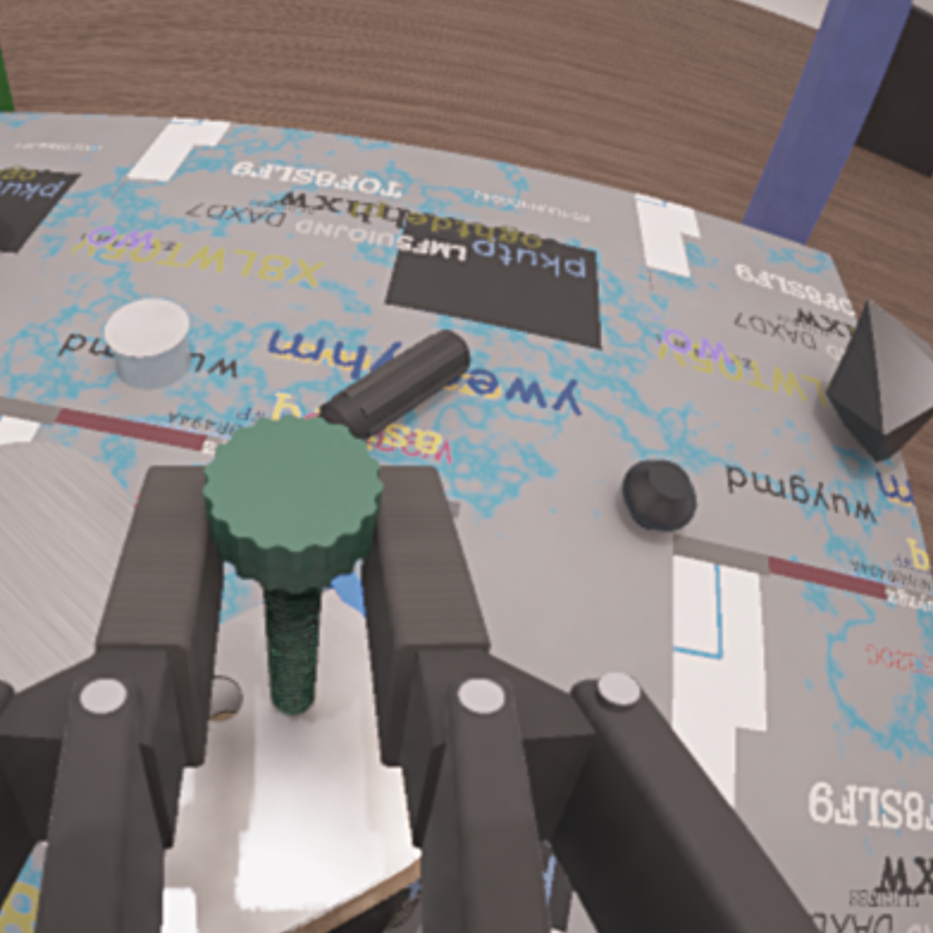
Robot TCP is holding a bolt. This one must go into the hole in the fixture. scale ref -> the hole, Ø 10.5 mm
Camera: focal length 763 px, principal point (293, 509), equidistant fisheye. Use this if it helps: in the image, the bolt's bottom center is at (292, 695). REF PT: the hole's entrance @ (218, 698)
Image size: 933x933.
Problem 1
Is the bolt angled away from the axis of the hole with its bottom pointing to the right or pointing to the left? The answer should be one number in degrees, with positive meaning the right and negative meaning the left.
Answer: 0

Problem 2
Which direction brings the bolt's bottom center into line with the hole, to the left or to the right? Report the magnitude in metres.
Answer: Left, 0.0156 m

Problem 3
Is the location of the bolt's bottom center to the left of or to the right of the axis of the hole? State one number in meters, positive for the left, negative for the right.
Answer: -0.0156

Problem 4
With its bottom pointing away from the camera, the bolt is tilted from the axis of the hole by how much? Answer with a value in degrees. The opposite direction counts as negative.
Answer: -4

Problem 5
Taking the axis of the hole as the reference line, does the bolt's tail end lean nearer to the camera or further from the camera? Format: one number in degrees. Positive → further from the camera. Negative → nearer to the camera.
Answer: 4
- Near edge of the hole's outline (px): (220, 721)
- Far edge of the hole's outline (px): (215, 675)
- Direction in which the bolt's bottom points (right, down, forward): [0.00, 0.62, 0.79]
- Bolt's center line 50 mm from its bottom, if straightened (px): (293, 581)
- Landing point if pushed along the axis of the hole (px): (292, 695)
